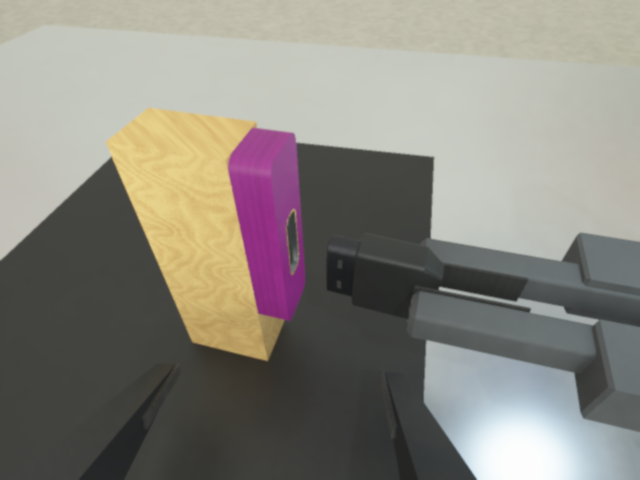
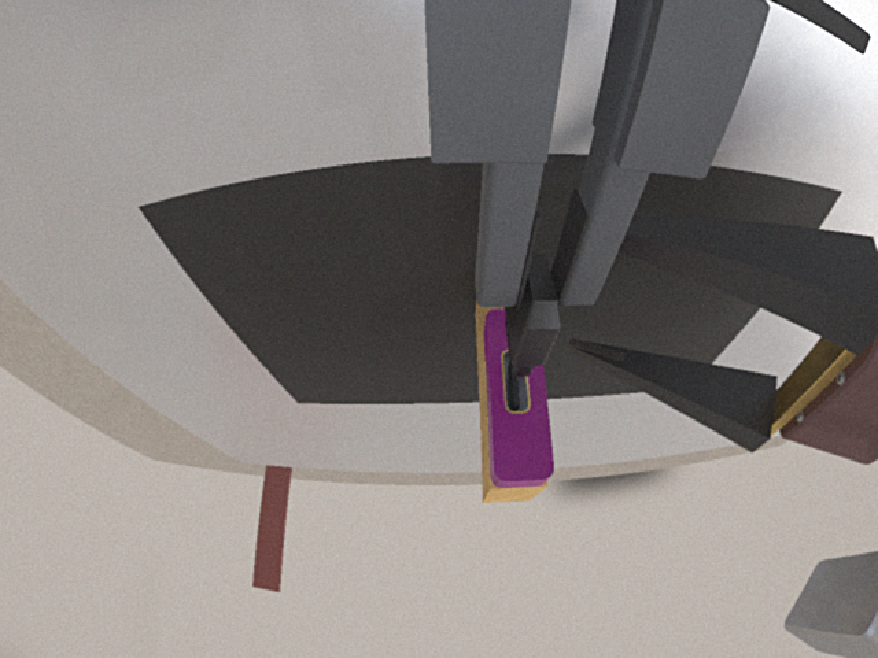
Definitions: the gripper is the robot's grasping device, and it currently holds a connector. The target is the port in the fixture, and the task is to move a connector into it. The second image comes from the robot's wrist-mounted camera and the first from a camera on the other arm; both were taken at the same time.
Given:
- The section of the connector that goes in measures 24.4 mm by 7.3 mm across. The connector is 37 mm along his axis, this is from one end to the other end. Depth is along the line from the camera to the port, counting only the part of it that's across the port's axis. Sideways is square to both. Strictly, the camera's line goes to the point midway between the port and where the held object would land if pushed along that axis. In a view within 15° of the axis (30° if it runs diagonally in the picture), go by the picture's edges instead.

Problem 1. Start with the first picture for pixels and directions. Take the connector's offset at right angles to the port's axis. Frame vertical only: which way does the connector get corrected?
Toward the top

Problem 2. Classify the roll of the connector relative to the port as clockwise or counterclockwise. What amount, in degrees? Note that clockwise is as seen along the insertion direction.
counterclockwise, 2°

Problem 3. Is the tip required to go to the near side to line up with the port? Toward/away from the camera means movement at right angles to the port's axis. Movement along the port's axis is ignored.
yes

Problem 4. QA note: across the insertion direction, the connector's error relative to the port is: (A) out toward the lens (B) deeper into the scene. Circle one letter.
B

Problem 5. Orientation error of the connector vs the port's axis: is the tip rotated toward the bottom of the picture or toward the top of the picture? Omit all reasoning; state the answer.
up

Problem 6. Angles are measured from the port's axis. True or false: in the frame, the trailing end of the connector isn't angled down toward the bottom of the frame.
False
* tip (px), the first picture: (329, 263)
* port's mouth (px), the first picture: (293, 243)
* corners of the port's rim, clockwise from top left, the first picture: (294, 207), (298, 260), (291, 276), (286, 222)
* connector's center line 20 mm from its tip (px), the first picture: (386, 277)
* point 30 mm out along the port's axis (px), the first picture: (381, 259)
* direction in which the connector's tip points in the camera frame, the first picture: [-0.96, -0.22, 0.20]
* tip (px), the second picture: (517, 346)
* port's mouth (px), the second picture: (515, 379)
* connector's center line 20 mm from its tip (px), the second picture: (528, 311)
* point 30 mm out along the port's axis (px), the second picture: (529, 336)
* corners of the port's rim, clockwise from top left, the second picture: (502, 350), (522, 350), (529, 411), (507, 411)
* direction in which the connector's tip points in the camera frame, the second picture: [-0.01, 0.57, 0.82]
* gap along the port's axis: 12.6 mm
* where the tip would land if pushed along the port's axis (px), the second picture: (513, 363)
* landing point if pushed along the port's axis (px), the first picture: (294, 256)
